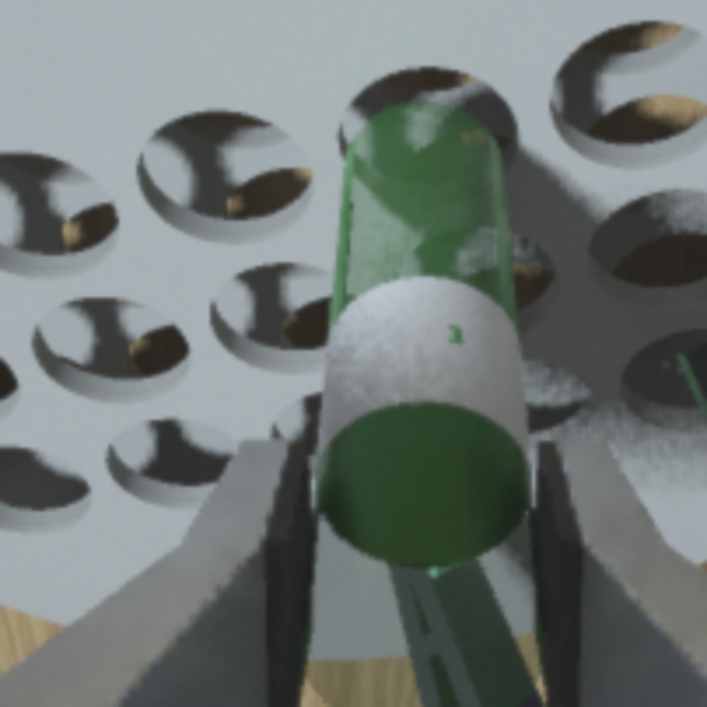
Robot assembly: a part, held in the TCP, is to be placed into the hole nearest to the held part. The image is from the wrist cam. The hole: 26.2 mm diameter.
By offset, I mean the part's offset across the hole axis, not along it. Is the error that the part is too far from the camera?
Yes

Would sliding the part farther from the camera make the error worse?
Yes

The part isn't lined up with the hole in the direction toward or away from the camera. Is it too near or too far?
Too far

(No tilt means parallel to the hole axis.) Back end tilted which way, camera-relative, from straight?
Toward the camera.

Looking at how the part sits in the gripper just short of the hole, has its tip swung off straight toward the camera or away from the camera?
Its tip has swung 12° away from the camera.

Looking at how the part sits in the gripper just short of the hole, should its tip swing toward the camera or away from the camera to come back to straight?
Its tip should swing 12° toward the camera.
